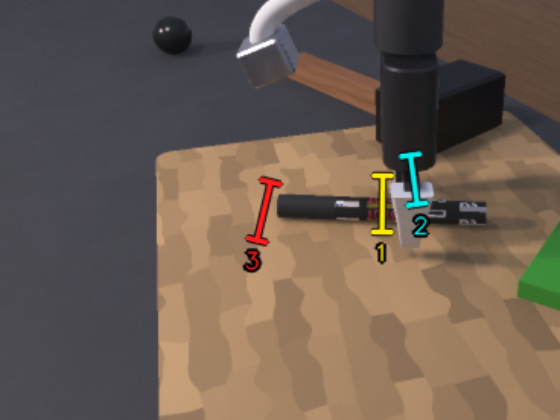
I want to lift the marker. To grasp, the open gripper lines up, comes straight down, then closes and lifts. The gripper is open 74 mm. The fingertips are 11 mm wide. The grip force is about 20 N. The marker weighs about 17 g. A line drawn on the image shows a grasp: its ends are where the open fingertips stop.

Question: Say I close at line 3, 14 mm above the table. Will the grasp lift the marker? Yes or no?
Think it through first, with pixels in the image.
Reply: Open fingertips: (270, 182) and (256, 240)
Way in: clear.
Between the pads: nothing. They close 2 mm to the side of it.
Answer: No
